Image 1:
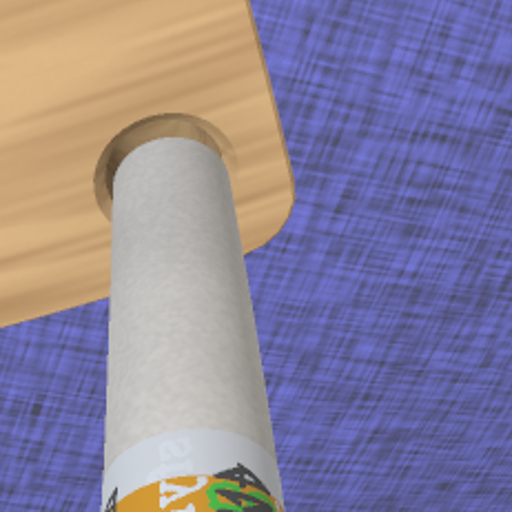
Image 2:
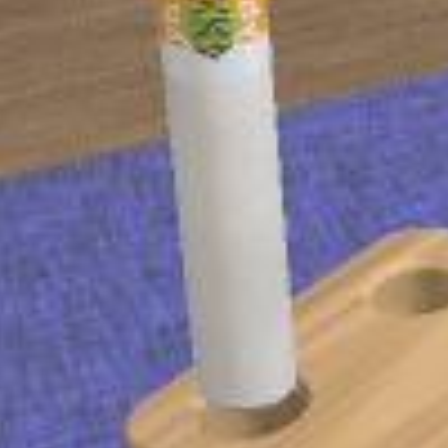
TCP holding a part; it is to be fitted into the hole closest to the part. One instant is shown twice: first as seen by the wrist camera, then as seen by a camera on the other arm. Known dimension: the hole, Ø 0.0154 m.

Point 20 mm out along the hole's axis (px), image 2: [223, 287]

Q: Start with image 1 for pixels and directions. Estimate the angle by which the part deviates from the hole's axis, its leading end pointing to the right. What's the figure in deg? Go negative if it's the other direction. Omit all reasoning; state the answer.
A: 7

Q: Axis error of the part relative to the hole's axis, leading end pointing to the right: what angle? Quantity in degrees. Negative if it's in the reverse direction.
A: 7
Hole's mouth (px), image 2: [248, 404]
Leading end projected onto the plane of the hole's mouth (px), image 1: [167, 173]
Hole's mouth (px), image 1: [166, 179]
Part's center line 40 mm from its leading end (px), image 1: [187, 410]

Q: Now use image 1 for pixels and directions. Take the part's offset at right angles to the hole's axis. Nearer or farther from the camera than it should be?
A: nearer

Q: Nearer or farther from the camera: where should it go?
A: farther
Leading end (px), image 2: [247, 390]

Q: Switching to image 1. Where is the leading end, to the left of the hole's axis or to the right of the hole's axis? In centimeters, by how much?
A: Right, 0.03 cm
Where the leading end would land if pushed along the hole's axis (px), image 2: [250, 406]
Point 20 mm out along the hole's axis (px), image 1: [195, 267]
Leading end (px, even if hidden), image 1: [171, 184]

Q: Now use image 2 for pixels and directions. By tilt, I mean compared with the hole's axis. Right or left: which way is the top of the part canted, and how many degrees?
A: Right, 6 degrees
